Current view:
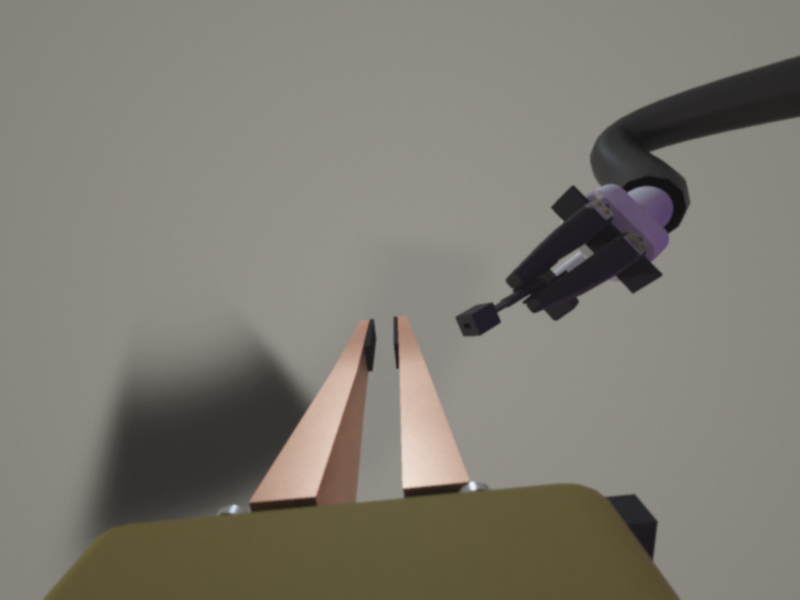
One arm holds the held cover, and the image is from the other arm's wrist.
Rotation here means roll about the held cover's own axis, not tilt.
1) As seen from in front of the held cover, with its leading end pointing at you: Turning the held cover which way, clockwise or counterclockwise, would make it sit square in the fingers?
counterclockwise
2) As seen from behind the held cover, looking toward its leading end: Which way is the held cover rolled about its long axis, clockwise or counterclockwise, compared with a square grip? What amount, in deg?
counterclockwise, 22°
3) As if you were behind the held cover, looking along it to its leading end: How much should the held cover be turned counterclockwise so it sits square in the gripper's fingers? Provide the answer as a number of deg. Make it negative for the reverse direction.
-22
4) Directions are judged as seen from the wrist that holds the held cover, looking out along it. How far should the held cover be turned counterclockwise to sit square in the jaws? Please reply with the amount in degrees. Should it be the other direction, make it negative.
-22
